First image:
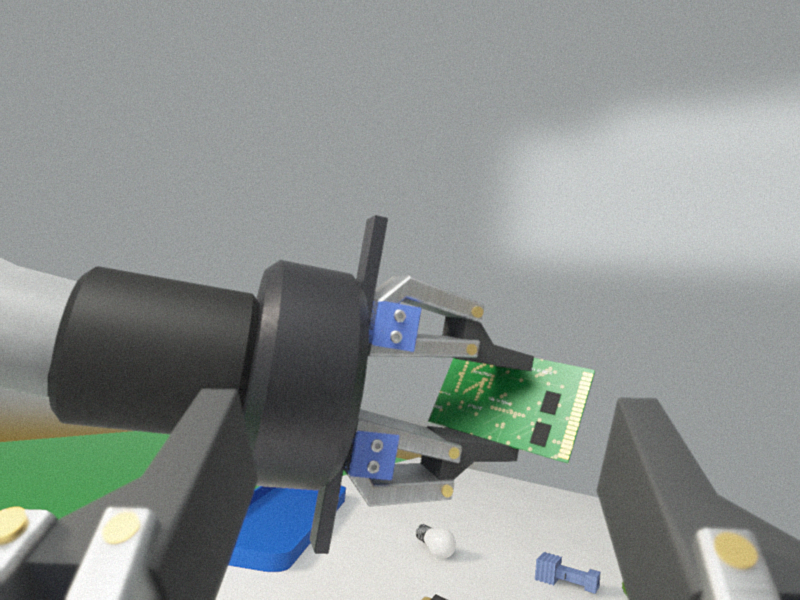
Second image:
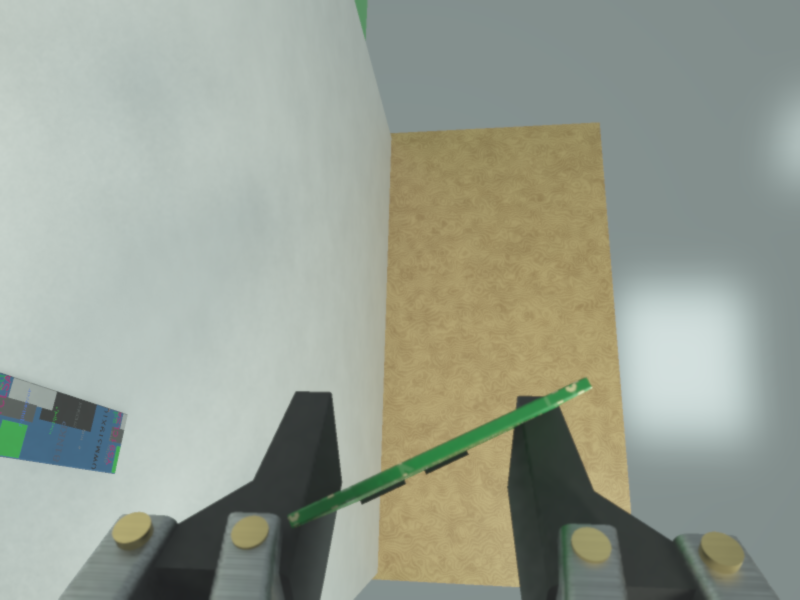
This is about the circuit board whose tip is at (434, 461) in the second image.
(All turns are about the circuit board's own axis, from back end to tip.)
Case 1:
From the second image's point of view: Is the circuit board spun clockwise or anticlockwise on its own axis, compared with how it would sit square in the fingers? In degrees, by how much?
25.6 deg anticlockwise

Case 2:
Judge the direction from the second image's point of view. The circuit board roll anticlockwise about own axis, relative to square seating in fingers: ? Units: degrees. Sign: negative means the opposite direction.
25.6

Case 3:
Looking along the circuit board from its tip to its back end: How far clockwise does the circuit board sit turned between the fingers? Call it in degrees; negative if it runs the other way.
25.6

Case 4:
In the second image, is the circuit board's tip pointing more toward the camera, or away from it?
Away
